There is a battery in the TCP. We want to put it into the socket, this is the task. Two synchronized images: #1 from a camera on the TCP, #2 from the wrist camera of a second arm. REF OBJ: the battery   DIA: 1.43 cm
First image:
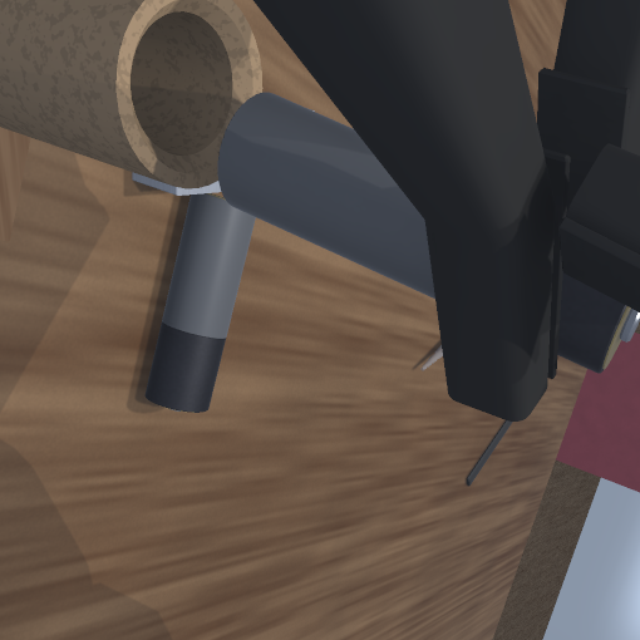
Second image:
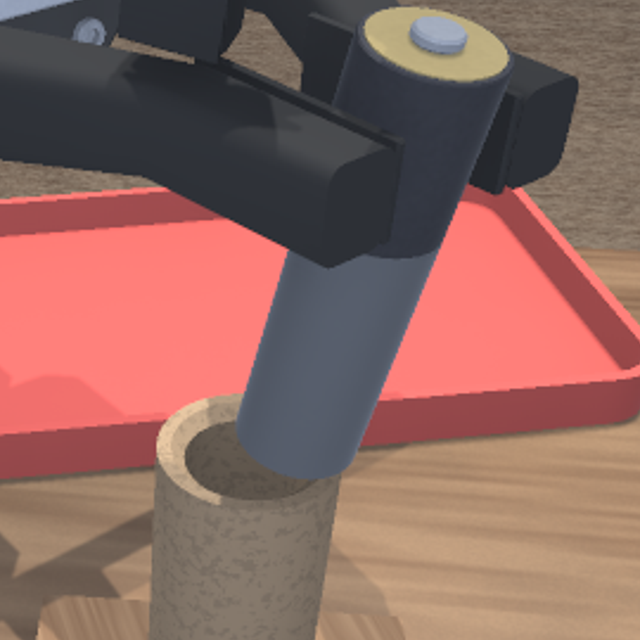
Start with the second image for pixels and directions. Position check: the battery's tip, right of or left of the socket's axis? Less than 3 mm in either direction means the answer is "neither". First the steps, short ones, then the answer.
Tip at [295, 437], socket at [249, 448]
Gap along the axis ≈ 5.6 mm
Pushed straight in, it lands at [290, 473]
Its miss has a component of 43.6 px right
Scale that way ≈ 8.4 px/mm
Offset = 43.6 / 8.4 = 5.2 mm
So: Right

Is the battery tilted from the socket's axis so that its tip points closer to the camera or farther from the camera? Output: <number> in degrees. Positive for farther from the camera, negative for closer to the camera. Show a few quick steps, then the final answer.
If it were straight, the battery would be seen about 52° from end-on
It's seen about 48° from end-on
Its rear end leans 52 - 48 = 4° closer to the camera, so its tip points farther from the camera
So: +4

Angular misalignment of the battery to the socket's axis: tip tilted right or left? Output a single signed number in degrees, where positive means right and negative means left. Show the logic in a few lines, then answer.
Tip at [295, 437]
50 mm back along its center line: [436, 41]
If it were straight, that would be at [349, 12]
The difference has a component of 87.5 px right
At about 11.38 px/mm, that's 87.5 / 11.38 = 7.7 mm
Its rear end leans asin(7.7 / 50) = 9° that way, so its tip points left
So: -9

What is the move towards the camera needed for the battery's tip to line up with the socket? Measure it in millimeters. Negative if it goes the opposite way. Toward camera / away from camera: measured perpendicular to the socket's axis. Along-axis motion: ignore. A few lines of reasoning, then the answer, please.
The second image: tip at [295, 437], socket at [249, 448]
The first image: tip at [252, 151], socket at [196, 90]
Let g be the gap along the axis, d the offset away from the second image's camera, and s the offset to the right in the second image
s ≈ 5.2 mm
In the second image it looks 1.9 mm out along the axis: 0.78 g + 0.63 d - 0.01 s = 1.9
In the first image it looks 4.9 mm across the axis (down is positive): -0.98 d + 0.22 s = 4.9
Solving: g = 5.6 mm, d = -3.8 mm
So: -3.8
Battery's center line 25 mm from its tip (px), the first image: [436, 233]
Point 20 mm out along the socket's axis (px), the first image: [341, 133]
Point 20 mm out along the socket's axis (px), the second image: [263, 311]
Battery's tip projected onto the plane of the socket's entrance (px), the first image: [215, 139]

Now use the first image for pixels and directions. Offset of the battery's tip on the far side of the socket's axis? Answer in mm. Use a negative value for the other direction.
+4.4
